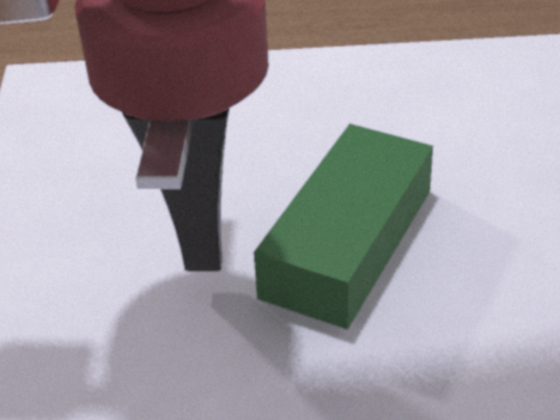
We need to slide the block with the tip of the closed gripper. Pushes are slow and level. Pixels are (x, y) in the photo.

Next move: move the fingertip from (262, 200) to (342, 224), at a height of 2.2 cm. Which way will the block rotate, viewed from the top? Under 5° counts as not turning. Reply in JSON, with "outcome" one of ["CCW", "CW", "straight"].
{"outcome": "CCW"}
